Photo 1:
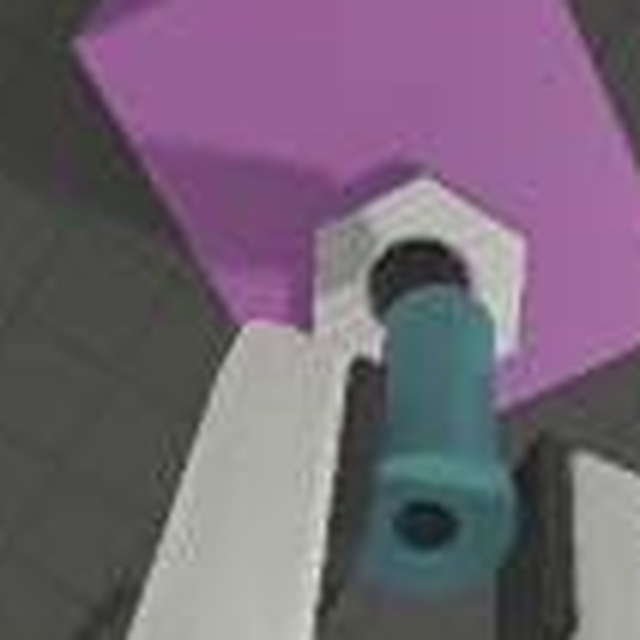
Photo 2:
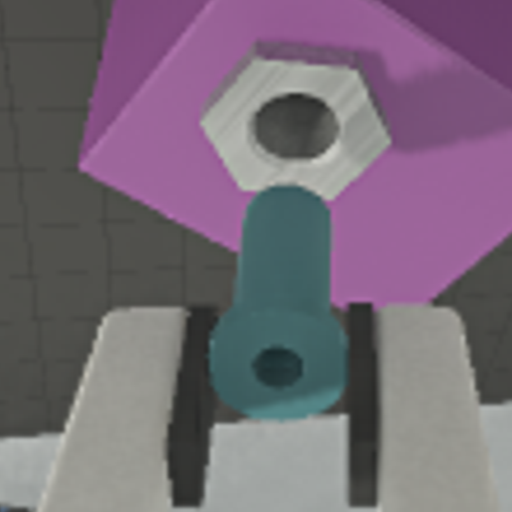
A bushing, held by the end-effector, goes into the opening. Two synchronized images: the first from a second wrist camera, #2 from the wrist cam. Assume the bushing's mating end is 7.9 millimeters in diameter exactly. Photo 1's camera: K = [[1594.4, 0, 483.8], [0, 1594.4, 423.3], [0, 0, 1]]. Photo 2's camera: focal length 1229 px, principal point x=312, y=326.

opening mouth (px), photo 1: x=418, y=292
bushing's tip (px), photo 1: x=440, y=333
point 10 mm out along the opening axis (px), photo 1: x=424, y=340
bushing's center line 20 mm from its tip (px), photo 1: x=427, y=511
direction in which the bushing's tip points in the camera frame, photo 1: [0.02, -0.58, 0.81]
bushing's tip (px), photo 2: x=287, y=222
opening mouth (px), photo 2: x=296, y=132
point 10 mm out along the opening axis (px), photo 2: x=293, y=203
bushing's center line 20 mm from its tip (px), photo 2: x=278, y=356
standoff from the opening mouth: 11 mm
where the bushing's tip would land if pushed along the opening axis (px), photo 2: x=290, y=143
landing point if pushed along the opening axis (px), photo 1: x=431, y=280
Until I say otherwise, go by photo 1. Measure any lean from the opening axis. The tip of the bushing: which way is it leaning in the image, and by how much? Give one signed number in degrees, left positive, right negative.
-7°
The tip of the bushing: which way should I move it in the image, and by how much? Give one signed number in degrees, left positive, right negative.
7°
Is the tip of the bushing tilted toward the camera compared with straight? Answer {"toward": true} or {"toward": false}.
{"toward": true}
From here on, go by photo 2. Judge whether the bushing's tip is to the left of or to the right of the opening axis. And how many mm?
0 mm
